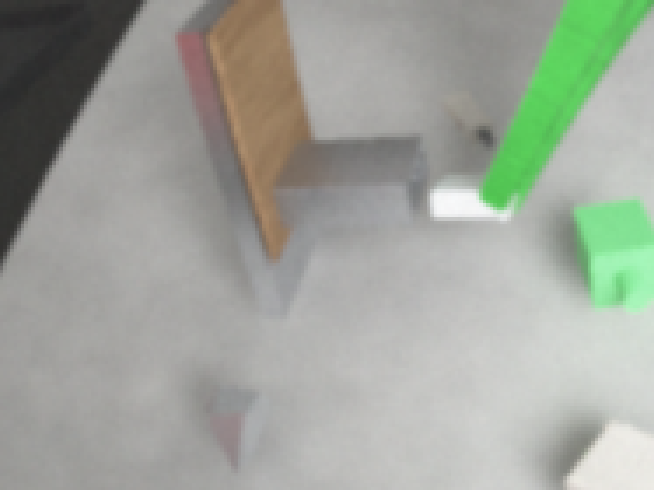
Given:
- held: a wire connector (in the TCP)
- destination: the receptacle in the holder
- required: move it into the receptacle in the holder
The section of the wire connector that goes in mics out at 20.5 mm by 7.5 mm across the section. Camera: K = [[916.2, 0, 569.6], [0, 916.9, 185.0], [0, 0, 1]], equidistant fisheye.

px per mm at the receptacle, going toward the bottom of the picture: 3.5
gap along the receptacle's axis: 5.3 mm
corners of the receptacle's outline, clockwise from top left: (422, 148), (426, 170), (413, 211), (409, 188)
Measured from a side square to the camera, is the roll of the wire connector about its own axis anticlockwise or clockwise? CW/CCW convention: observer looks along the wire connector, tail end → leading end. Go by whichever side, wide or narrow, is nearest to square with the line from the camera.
anticlockwise
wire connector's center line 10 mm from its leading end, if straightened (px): (473, 194)
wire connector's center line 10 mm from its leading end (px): (473, 194)
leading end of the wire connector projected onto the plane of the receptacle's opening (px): (421, 195)
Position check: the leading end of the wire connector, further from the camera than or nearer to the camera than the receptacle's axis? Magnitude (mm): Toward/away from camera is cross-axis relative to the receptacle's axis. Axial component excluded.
Can't tell exactly from this view: probably between 10.0 mm nearer and 8.0 mm further. A closer look or another angle would help.
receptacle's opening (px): (418, 178)
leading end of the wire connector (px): (439, 195)
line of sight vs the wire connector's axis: 77°
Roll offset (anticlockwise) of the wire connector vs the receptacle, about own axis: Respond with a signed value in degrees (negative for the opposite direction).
-19
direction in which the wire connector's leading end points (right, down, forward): [-1.00, 0.01, 0.08]
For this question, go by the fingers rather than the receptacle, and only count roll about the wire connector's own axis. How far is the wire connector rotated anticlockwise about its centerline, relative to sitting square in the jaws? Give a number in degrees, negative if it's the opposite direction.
+17
